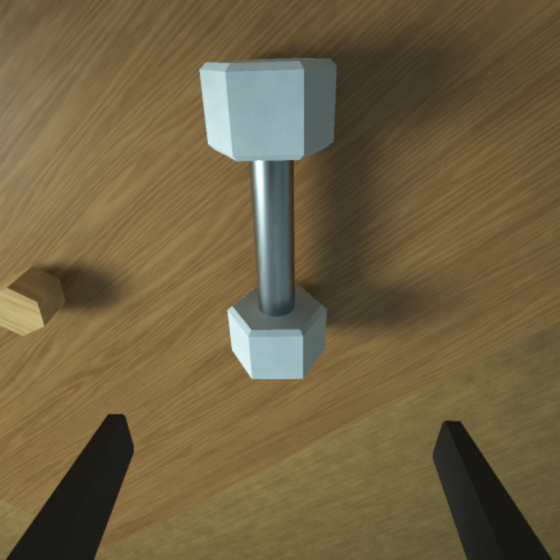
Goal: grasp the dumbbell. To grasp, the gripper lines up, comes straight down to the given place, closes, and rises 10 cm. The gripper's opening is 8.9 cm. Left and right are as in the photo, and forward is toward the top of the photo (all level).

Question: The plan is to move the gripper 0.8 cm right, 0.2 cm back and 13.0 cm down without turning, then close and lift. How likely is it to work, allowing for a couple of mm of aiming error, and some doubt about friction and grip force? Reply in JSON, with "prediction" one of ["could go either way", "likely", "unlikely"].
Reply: {"prediction": "unlikely"}
